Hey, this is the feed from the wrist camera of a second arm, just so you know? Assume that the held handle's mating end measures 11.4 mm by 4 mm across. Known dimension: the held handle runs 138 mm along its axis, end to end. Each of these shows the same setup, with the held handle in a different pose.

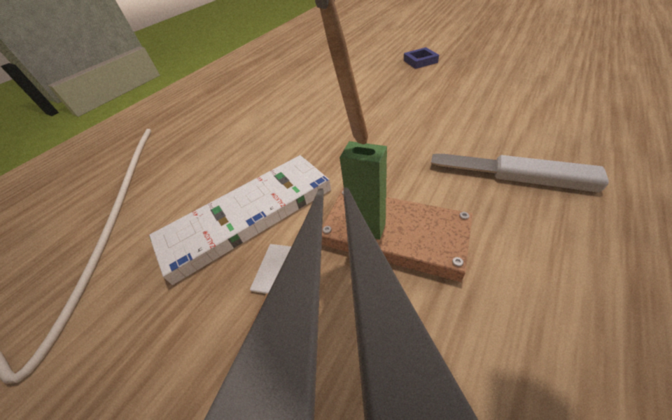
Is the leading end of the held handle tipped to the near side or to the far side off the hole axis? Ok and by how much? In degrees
near side, 13°
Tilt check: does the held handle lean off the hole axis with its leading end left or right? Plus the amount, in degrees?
right, 10°
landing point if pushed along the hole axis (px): [362, 150]
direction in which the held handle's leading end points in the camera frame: [0.29, 0.79, 0.54]

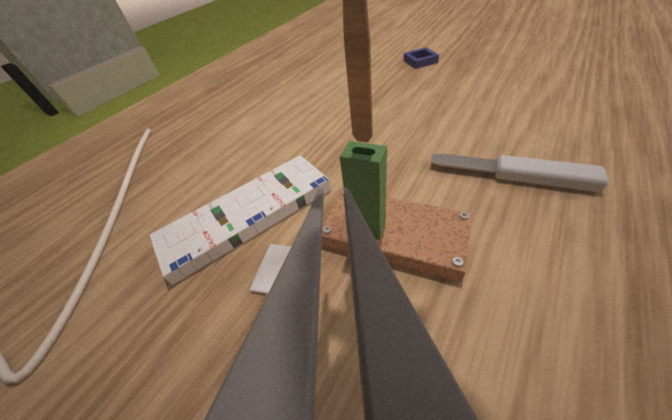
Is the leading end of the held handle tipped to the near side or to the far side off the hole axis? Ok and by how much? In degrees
0°
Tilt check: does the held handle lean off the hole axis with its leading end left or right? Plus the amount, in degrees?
0°
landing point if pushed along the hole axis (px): [363, 151]
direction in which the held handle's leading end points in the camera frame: [0.12, 0.66, 0.74]

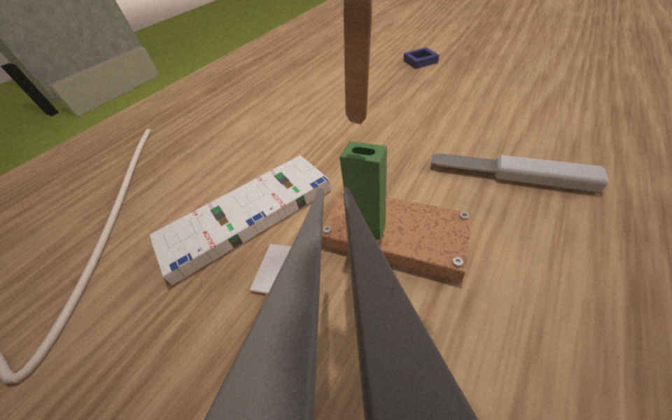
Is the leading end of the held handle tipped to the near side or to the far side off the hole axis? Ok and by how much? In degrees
far side, 6°
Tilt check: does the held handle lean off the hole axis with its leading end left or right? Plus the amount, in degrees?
left, 4°
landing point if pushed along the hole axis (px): [357, 149]
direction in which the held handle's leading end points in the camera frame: [0.04, 0.59, 0.81]

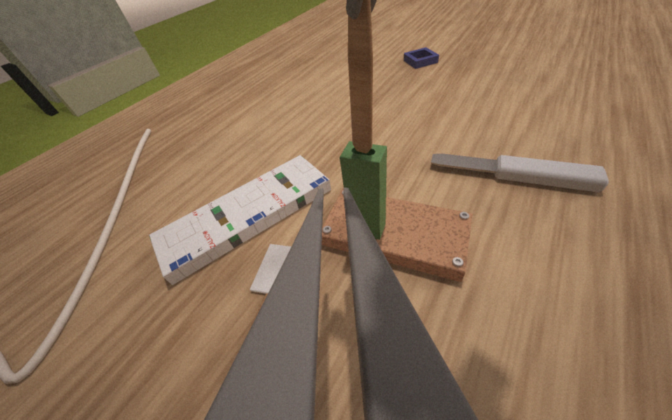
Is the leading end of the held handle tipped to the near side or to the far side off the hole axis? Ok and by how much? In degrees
far side, 1°
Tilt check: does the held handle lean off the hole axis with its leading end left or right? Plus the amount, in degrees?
left, 2°
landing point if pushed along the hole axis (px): [362, 153]
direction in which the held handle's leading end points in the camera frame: [0.09, 0.65, 0.75]

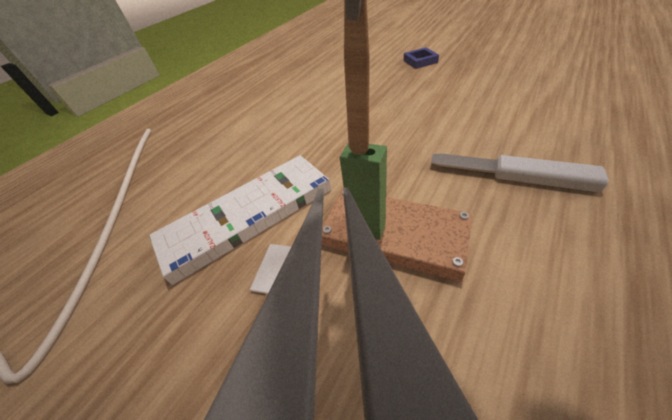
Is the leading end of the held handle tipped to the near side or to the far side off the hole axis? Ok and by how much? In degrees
near side, 2°
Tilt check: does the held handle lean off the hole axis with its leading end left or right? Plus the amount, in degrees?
left, 2°
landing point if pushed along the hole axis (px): [358, 153]
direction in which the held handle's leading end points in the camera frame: [0.08, 0.69, 0.72]

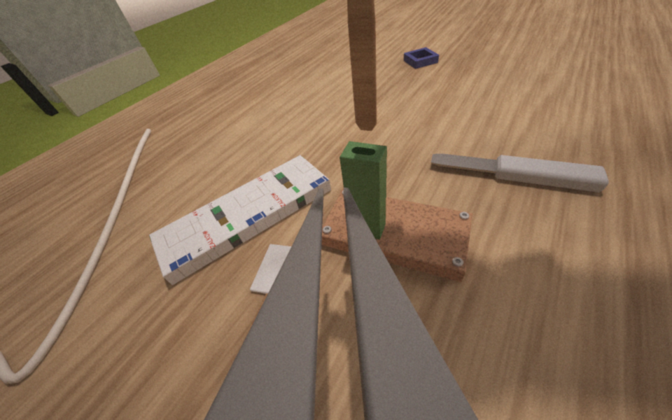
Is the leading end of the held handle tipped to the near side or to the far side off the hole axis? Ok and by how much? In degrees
0°
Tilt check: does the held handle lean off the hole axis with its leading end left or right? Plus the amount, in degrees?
0°
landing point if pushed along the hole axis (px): [367, 149]
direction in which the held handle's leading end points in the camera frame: [0.12, 0.66, 0.74]

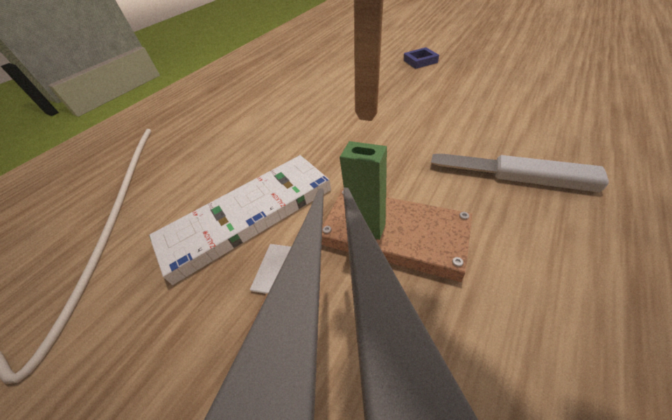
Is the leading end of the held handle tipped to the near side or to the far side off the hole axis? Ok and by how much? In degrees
near side, 2°
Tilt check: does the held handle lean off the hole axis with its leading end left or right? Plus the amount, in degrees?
left, 4°
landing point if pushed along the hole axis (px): [367, 152]
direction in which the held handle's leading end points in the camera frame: [0.05, 0.70, 0.71]

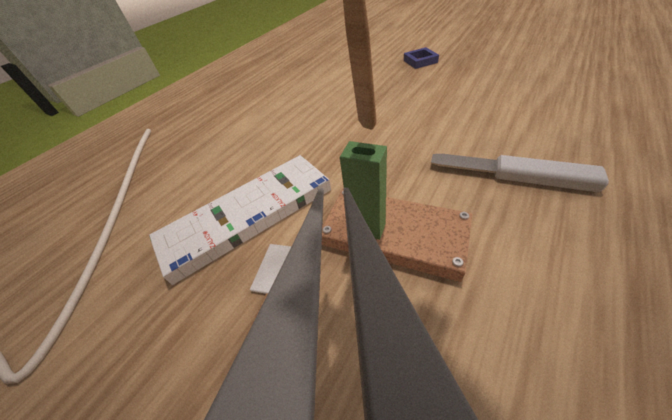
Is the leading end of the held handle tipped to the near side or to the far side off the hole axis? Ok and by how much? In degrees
far side, 4°
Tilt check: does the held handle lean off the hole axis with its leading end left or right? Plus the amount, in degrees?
right, 3°
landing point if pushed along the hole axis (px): [368, 141]
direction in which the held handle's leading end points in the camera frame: [0.18, 0.60, 0.78]
